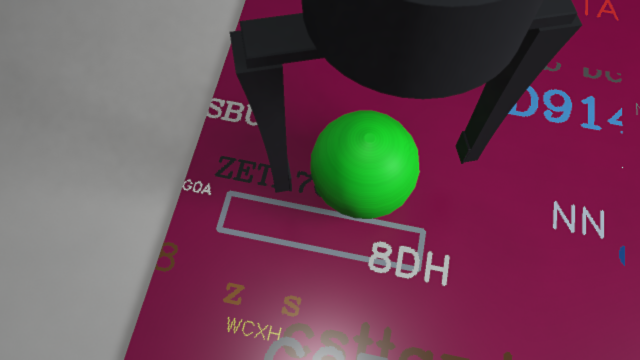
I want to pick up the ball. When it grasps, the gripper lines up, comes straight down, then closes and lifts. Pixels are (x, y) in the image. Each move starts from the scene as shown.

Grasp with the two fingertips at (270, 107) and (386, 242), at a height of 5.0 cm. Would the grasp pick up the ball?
No

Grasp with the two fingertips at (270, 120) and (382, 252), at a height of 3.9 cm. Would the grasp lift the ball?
No.

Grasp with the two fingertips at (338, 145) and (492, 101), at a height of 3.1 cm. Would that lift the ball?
No.

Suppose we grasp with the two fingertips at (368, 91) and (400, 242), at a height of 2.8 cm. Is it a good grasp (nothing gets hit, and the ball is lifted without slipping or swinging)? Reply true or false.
true

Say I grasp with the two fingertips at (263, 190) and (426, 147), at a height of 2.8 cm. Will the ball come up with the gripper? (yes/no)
yes

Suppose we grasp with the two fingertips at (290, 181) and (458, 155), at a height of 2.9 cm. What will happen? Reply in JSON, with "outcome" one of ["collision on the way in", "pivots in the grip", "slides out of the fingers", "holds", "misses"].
{"outcome": "holds"}

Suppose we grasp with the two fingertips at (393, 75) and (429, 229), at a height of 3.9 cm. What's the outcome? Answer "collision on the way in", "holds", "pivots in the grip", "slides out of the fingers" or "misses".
slides out of the fingers

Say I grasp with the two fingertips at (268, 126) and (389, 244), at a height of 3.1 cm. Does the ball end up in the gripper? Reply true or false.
false

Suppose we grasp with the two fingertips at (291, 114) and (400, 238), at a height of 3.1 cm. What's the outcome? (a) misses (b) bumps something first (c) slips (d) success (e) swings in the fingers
d
